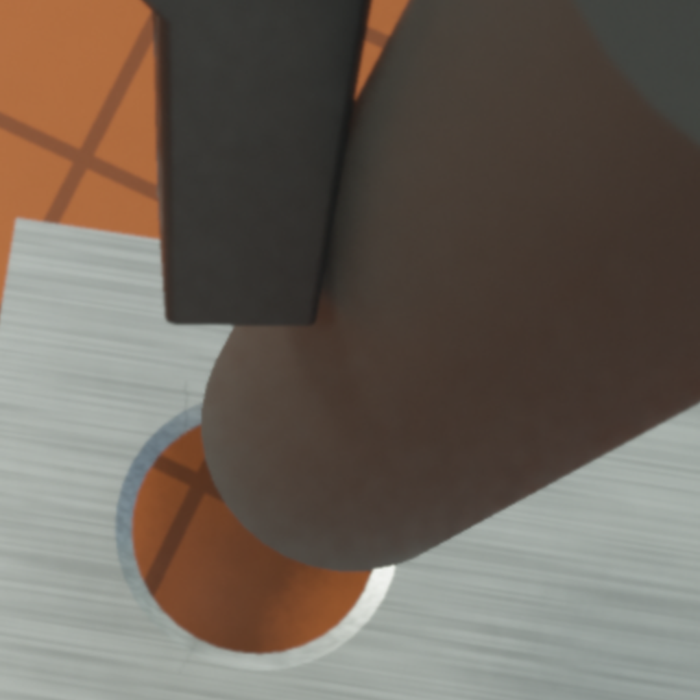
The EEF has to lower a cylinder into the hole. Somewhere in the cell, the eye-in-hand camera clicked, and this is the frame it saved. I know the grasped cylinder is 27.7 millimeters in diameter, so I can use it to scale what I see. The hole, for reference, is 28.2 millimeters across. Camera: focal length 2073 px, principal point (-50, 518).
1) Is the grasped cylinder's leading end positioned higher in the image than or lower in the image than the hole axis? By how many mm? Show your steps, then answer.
Tip at (348, 425), hole at (256, 529)
Gap along the axis ≈ 42.4 mm
Pushed straight in, it lands at (284, 510)
Its miss has a component of 18.9 px up in the image
Scale that way ≈ 8.63 px/mm
Offset = 18.9 / 8.63 = 2.2 mm
Answer: Higher, 2.2 mm
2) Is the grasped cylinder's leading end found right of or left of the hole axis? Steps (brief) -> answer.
Tip at (348, 425), hole at (256, 529)
Gap along the axis ≈ 42.4 mm
Pushed straight in, it lands at (284, 510)
Its miss has a component of 28.5 px right
Scale that way ≈ 8.8 px/mm
Offset = 28.5 / 8.8 = 3.2 mm
Answer: Right
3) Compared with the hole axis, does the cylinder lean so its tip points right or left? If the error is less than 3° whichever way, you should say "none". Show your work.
Tip at (348, 425)
50 mm back along its center line: (473, 299)
If it were straight, that would be at (472, 260)
The difference has a component of 0.5 px left
At about 14.33 px/mm, that's 0.5 / 14.33 = 0.0 mm
Its back end leans asin(0.0 / 50) = 0° that way
Answer: none
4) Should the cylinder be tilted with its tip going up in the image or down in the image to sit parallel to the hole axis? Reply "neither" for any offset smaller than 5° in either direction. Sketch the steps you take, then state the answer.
Tip at (348, 425)
50 mm back along its center line: (473, 299)
If it were straight, that would be at (472, 260)
The difference has a component of 38.7 px down in the image
At about 13.74 px/mm, that's 38.7 / 13.74 = 2.8 mm
Its back end leans asin(2.8 / 50) = 3° that way, so its tip points up in the image
Answer: neither
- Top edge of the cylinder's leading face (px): (345, 281)
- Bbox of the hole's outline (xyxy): [132, 409, 380, 652]
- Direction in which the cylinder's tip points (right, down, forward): [0.02, 0.13, 0.99]
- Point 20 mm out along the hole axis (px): (281, 495)
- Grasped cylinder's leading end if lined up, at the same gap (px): (315, 448)
